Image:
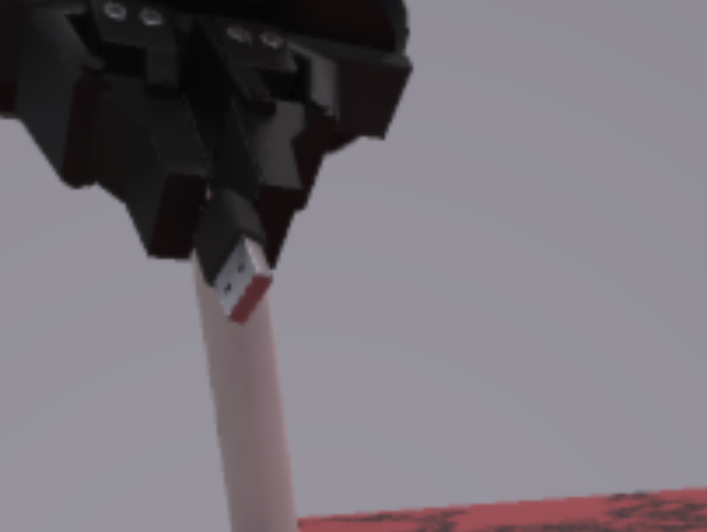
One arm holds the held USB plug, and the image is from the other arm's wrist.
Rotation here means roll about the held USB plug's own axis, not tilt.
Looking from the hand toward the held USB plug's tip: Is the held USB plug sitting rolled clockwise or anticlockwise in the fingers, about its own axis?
Anticlockwise
